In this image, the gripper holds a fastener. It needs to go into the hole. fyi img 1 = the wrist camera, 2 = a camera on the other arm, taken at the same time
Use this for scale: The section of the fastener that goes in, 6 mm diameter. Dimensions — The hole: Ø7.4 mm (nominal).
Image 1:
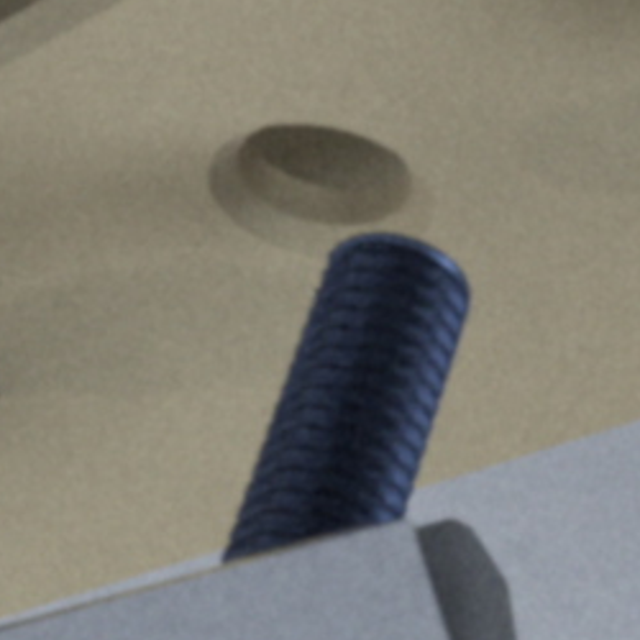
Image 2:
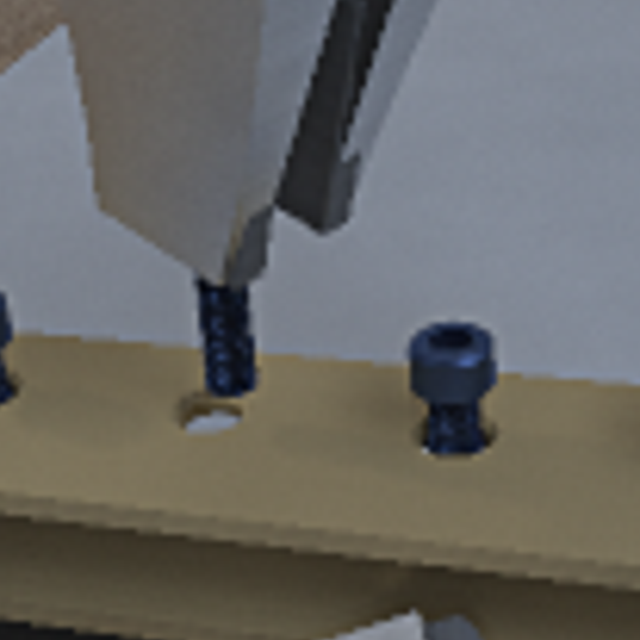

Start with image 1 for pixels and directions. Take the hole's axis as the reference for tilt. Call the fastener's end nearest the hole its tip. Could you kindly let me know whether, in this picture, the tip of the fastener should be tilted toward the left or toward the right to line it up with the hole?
The tip should be tilted toward the left.
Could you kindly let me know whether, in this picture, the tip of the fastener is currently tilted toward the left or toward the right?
The tip is tilted toward the right.
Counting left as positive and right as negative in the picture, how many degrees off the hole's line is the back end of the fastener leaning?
6°
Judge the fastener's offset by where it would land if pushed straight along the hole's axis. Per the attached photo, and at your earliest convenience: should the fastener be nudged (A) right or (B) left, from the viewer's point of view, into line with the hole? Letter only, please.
B
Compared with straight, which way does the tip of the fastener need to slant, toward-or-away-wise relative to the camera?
Toward the camera
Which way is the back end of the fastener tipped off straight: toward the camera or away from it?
The back end is tipped toward the camera.
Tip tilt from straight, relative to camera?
4° away from the camera.
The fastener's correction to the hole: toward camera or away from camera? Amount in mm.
Away from camera, 1.8 mm.
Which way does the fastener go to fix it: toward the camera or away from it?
Away from the camera, 1.8 mm.
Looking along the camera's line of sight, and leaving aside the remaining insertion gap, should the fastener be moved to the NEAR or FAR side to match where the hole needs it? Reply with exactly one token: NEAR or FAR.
FAR
